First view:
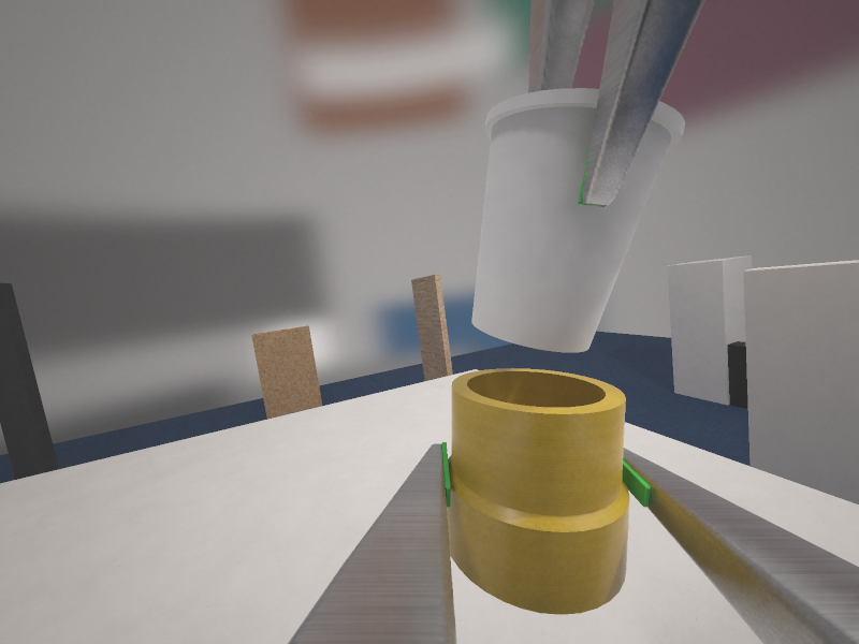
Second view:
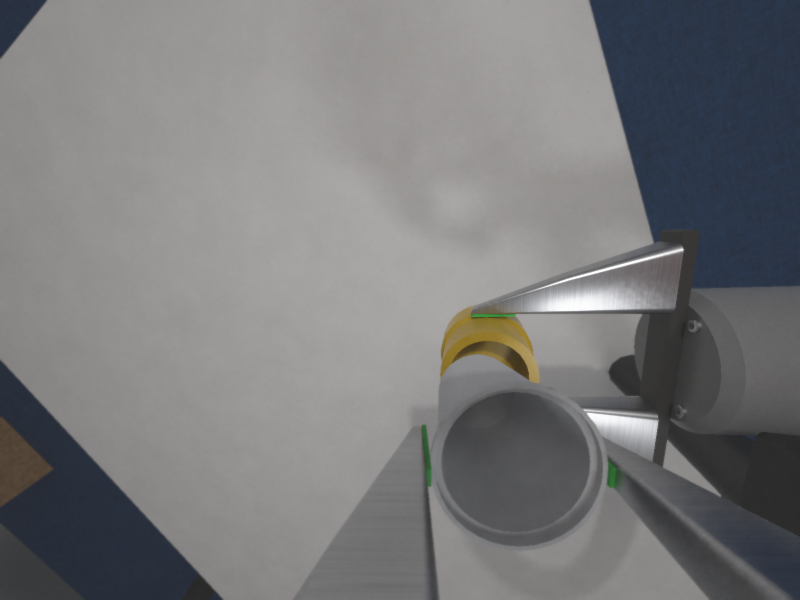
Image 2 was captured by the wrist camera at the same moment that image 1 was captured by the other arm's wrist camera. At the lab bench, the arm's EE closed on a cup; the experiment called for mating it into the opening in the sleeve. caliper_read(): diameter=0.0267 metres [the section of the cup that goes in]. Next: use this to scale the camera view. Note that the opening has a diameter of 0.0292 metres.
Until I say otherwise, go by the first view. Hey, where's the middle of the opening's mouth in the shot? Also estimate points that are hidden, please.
(532, 385)
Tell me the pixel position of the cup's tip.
(528, 331)
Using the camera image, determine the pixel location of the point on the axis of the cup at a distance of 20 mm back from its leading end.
(548, 245)
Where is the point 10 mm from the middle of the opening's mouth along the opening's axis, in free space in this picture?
(533, 341)
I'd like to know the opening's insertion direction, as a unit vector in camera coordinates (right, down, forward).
[0.00, 1.00, 0.08]
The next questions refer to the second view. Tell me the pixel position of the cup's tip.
(477, 392)
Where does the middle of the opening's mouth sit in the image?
(488, 377)
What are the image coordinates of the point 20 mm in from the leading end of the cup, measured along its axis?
(491, 418)
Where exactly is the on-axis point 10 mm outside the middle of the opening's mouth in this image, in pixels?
(489, 390)
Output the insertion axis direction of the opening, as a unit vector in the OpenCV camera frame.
[0.21, -0.23, 0.95]
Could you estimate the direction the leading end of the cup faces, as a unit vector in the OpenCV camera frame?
[0.05, -0.08, 1.00]
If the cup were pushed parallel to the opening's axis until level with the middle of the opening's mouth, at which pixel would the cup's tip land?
(476, 376)
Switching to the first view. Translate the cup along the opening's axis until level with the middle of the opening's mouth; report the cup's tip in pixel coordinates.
(527, 381)
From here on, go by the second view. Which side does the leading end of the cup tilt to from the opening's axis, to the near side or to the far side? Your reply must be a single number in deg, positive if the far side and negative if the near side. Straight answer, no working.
+8.2
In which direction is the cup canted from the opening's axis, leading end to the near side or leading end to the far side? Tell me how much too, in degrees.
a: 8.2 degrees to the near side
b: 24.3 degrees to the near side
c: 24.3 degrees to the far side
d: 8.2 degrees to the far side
d
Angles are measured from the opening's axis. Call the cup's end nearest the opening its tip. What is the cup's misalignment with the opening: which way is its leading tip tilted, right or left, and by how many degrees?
Left, 10.5 degrees
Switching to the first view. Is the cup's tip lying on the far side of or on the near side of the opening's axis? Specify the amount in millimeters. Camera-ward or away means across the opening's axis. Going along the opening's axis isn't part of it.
4.0 mm to the far side
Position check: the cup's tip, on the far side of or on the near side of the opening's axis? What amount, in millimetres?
4.0 mm to the far side
